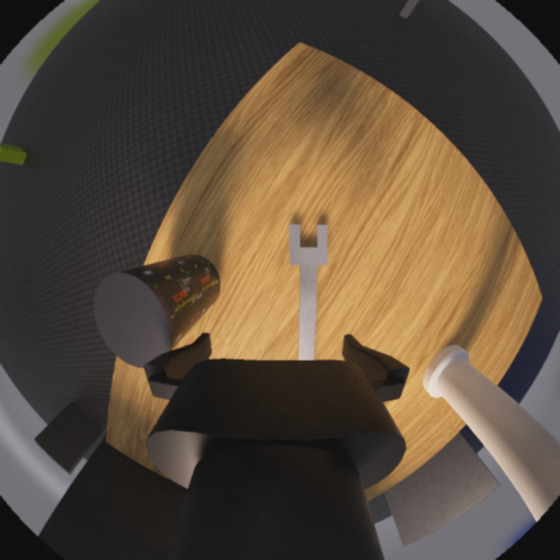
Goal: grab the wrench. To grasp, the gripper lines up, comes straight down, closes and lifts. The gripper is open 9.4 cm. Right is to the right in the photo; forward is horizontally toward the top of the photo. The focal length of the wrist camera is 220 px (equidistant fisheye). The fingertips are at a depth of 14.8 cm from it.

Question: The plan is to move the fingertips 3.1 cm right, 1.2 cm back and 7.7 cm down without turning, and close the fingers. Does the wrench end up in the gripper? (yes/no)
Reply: no

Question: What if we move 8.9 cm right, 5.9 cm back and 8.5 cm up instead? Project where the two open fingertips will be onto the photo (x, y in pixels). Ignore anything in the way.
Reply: (353, 494) and (471, 451)

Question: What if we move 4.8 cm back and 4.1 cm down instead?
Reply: (228, 367) and (326, 368)

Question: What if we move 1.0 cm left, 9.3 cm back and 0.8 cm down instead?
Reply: (217, 421) and (316, 424)

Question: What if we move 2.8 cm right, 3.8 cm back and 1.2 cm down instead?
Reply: (253, 377) and (364, 374)

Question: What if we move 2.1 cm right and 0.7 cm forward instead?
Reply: (239, 335) and (371, 334)

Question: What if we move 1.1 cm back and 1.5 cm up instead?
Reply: (207, 367) and (346, 369)

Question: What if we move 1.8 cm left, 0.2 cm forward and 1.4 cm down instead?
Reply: (194, 332) and (315, 335)

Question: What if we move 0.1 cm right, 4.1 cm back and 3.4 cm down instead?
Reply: (227, 365) and (329, 365)
